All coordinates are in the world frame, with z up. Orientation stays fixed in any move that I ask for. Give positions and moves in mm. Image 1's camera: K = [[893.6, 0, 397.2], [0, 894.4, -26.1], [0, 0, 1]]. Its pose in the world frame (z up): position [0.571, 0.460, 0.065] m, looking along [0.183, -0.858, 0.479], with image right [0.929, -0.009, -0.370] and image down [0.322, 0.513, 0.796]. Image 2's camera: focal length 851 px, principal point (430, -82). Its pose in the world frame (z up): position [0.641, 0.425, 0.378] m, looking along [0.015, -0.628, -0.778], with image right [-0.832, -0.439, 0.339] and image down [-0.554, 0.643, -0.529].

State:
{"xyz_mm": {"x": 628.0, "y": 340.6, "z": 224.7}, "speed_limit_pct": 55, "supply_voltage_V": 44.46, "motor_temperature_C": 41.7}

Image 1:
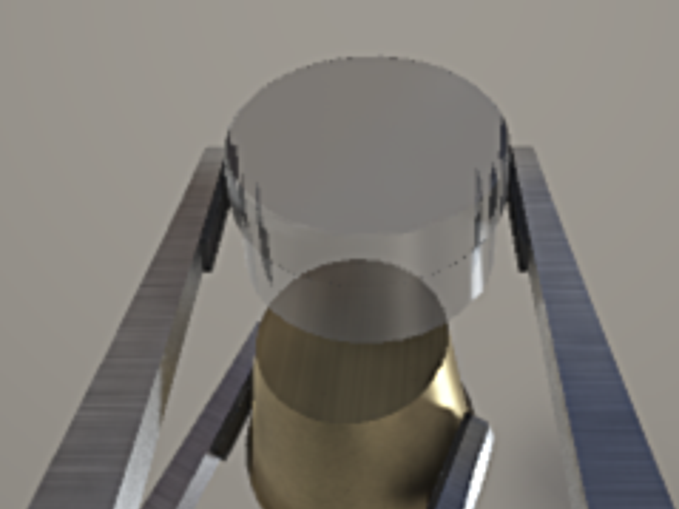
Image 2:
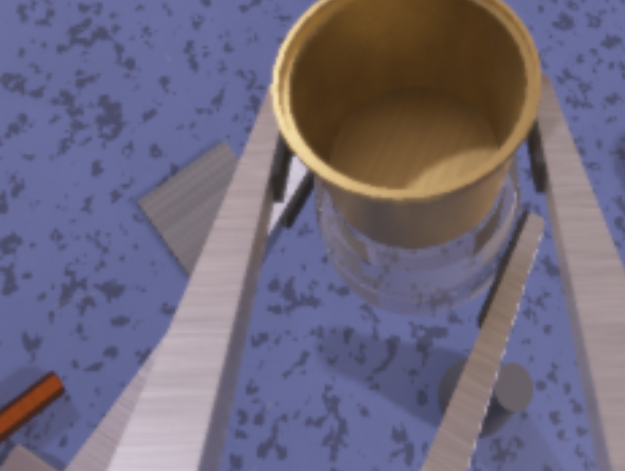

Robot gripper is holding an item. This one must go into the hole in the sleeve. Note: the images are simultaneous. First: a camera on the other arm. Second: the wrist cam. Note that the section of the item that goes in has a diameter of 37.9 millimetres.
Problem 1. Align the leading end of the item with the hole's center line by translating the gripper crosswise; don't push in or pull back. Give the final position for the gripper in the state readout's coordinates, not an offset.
{"x": 631.6, "y": 334.2, "z": 223.6}
